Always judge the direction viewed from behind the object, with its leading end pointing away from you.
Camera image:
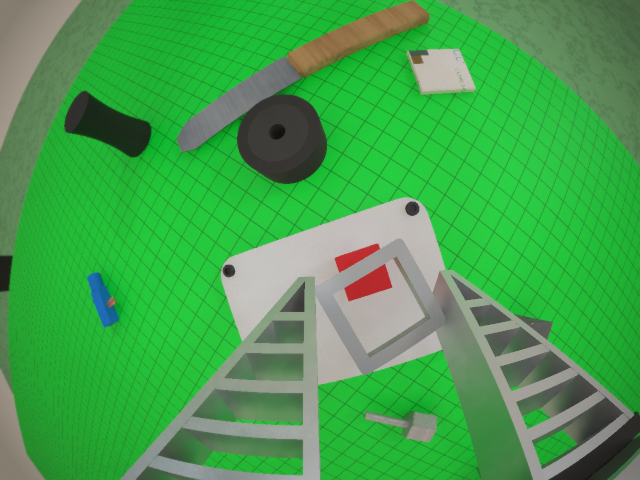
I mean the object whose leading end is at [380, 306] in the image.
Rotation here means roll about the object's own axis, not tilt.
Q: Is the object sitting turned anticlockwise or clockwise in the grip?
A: anticlockwise
